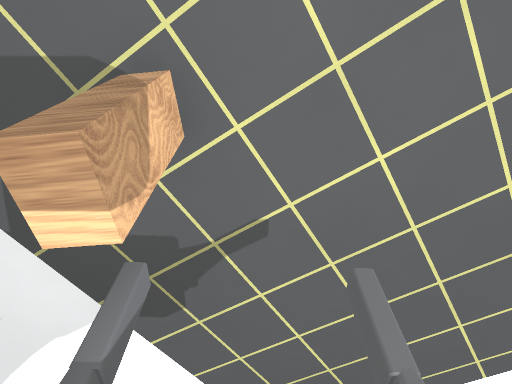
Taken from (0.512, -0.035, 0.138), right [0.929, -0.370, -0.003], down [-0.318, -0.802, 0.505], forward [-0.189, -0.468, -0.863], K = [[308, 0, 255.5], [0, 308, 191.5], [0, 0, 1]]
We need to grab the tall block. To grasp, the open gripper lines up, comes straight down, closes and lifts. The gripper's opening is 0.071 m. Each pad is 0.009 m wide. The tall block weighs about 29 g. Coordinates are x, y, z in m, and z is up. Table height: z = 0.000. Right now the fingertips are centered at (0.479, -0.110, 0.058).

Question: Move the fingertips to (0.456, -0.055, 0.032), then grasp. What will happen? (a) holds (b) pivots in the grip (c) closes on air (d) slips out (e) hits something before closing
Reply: a

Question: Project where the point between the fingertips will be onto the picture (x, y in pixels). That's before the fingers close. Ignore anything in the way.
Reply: (135, 136)

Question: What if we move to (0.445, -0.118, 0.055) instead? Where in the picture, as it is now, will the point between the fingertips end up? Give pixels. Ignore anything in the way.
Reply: (178, 306)

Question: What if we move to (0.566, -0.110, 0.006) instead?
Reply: (429, 139)

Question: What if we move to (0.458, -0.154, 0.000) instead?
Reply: (246, 263)
